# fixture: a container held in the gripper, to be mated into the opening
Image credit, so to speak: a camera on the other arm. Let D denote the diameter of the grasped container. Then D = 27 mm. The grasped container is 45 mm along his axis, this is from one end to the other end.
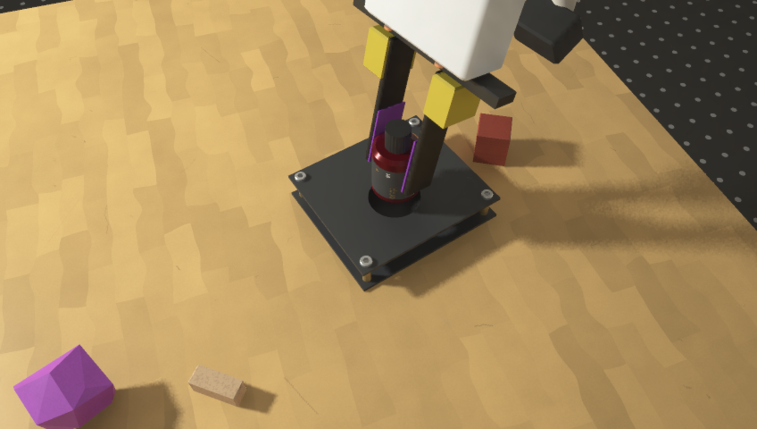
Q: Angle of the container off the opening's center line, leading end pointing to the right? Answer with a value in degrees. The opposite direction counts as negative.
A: -1
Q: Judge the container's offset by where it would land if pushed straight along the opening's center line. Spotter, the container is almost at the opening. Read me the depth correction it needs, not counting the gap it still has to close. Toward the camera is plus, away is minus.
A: +2 mm
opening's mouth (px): [394, 196]
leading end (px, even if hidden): [395, 186]
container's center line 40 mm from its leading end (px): [398, 135]
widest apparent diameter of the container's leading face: 41 px
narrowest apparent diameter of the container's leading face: 31 px
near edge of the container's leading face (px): [395, 202]
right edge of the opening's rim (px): [421, 197]
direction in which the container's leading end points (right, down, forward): [-0.01, 0.61, 0.79]
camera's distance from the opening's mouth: 34.4 cm
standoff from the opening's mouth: 7 mm
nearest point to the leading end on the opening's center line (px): [394, 189]
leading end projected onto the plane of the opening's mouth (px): [395, 194]
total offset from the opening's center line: 2 mm
